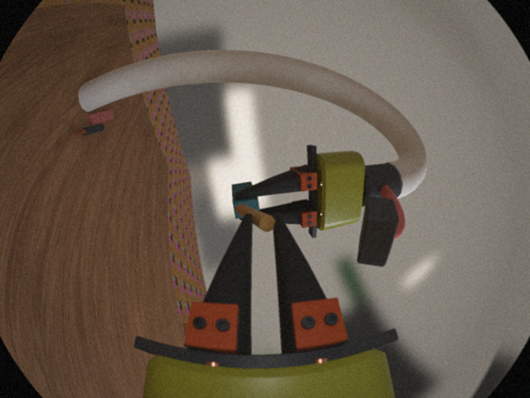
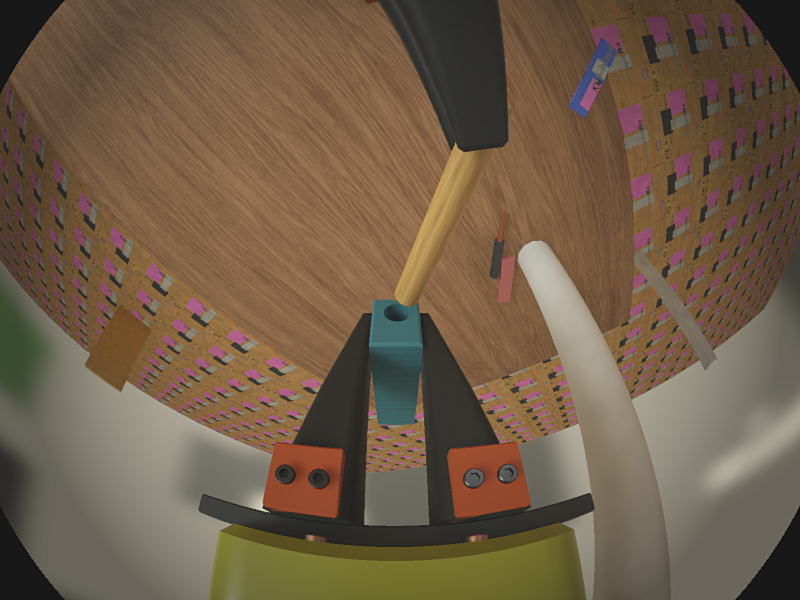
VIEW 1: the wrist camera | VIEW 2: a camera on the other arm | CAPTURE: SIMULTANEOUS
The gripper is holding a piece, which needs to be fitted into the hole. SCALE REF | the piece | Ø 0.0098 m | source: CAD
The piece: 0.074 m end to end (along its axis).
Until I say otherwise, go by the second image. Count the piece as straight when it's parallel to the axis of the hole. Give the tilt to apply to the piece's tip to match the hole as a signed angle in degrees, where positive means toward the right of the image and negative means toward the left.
+15.4°
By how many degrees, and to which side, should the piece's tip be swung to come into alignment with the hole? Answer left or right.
15.4 degrees, right
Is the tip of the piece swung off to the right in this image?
No.
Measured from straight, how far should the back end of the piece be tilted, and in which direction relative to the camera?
10.8°, away from the camera
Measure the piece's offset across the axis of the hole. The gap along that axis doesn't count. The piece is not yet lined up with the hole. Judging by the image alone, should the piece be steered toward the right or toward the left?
Toward the left
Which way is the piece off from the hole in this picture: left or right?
right
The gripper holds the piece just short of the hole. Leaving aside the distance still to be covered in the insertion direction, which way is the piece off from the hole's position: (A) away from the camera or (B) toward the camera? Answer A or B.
A
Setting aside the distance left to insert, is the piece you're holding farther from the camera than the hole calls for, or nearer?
Farther
